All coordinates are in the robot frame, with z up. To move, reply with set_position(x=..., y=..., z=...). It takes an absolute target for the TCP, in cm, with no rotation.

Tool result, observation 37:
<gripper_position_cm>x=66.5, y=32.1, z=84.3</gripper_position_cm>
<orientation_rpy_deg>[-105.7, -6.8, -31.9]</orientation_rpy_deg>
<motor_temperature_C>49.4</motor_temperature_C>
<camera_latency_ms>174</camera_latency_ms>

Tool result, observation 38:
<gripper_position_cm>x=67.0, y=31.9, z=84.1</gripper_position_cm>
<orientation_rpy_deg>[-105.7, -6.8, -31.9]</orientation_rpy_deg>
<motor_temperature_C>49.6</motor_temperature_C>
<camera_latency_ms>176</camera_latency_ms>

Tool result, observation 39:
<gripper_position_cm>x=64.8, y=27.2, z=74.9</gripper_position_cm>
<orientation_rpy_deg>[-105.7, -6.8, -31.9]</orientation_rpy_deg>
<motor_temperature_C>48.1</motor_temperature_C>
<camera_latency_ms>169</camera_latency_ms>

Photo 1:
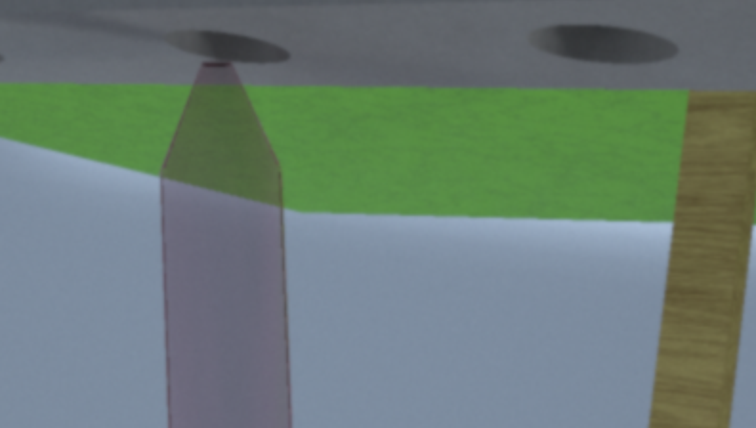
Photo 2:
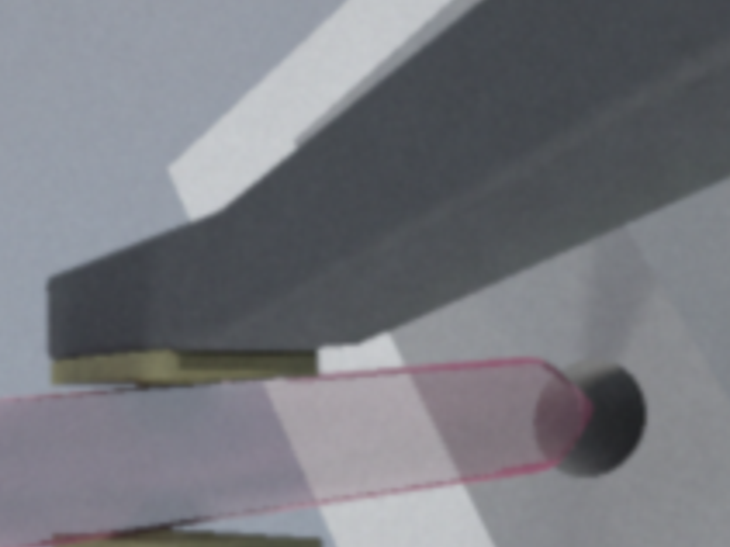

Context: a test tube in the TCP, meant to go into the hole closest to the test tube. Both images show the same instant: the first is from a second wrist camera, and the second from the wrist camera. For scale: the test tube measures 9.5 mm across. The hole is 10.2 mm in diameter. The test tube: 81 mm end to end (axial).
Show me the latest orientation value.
[-105.7, -6.8, -31.9]
